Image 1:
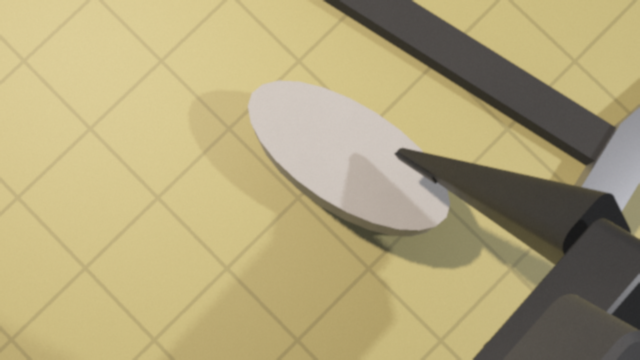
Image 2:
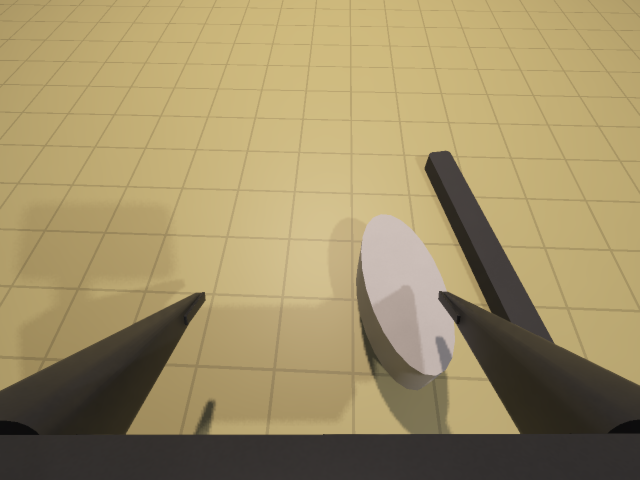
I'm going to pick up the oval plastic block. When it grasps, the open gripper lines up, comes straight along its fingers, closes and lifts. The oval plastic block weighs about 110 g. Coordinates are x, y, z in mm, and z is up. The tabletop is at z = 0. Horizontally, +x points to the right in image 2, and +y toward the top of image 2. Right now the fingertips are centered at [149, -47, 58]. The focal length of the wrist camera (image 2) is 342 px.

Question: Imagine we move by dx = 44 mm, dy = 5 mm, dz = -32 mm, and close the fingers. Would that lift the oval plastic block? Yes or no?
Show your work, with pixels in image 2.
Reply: Open fingertips: [303, 310] and [500, 310]
Their height above the table: 26 mm
Way in: clear.
The fingers overlap it by 19 mm from their tips.
Width at the pads: 41 mm
Once gripped, the pads press on it about 5° from head-on.
Weight: about 110 g
Center of mass: [398, 297]
The pads can hold that.
Answer: Yes
